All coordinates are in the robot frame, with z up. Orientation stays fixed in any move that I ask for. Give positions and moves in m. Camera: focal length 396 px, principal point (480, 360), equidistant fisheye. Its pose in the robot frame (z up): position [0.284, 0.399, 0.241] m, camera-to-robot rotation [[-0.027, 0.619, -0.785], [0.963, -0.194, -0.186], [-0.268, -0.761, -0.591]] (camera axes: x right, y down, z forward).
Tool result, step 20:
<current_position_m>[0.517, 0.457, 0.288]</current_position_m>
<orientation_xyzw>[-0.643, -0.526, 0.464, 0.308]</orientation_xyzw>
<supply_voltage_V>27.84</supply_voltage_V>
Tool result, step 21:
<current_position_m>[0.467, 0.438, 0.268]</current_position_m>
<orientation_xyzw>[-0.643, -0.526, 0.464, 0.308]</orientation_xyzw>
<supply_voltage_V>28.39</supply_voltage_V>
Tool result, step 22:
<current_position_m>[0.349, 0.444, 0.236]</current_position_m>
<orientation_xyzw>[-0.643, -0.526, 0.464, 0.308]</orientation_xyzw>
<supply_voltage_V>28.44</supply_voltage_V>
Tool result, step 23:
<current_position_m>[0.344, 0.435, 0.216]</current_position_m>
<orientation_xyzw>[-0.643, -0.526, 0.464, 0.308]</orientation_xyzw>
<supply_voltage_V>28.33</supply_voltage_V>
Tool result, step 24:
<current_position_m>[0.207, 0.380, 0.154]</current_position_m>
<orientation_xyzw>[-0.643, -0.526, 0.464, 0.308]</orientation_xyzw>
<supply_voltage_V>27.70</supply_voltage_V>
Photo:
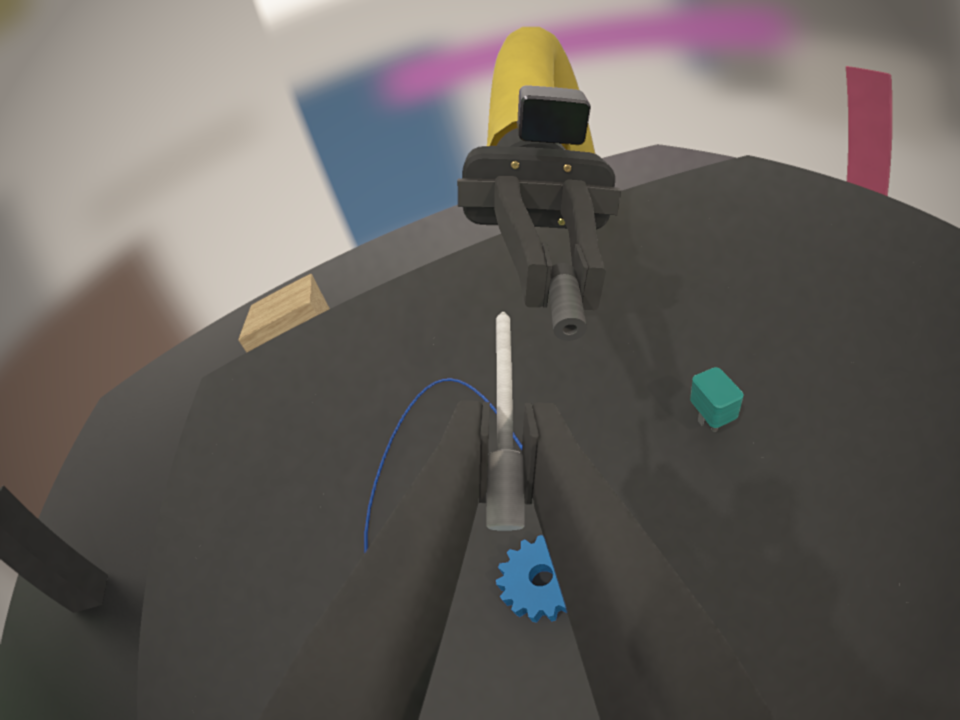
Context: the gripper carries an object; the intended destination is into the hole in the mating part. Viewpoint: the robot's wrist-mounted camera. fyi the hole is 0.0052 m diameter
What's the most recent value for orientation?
[-0.643, -0.526, 0.464, 0.308]

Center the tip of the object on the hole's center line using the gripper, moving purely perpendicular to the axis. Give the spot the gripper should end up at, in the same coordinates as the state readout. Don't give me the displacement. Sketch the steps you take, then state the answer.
Now at [0.207, 0.380, 0.154]
Move by [-0.002, 0.022, -0.015]
x: 0.207 - 0.002 = 0.205
y: 0.380 + 0.022 = 0.402
z: 0.154 - 0.015 = 0.139
So: [0.205, 0.402, 0.139]

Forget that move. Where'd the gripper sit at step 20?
[0.517, 0.457, 0.288]
